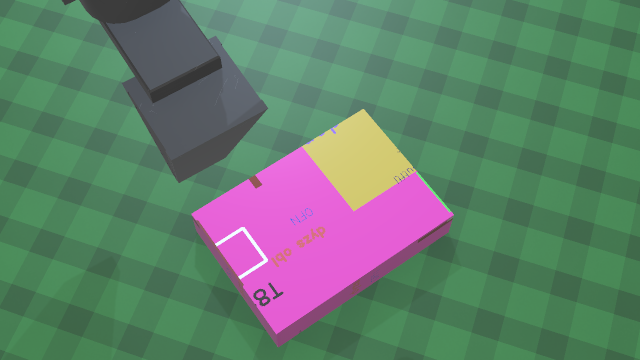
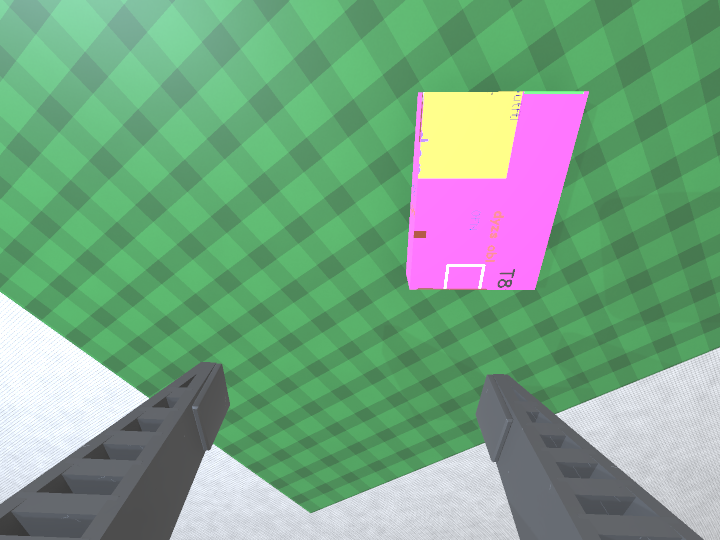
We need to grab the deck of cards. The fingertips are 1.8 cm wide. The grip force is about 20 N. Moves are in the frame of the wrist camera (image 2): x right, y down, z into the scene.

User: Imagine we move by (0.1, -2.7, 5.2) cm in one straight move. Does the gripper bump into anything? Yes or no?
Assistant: No
